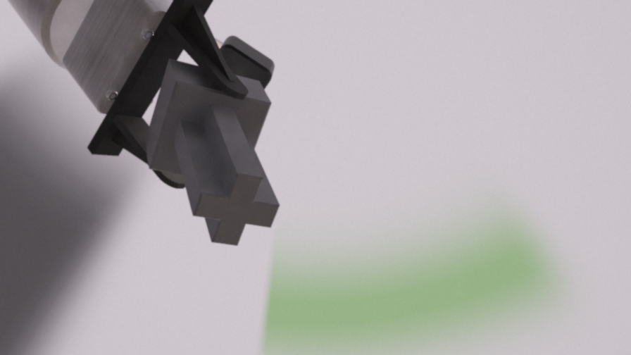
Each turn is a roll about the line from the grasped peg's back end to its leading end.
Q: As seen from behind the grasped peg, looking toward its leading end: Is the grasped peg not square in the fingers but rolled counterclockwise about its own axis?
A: No
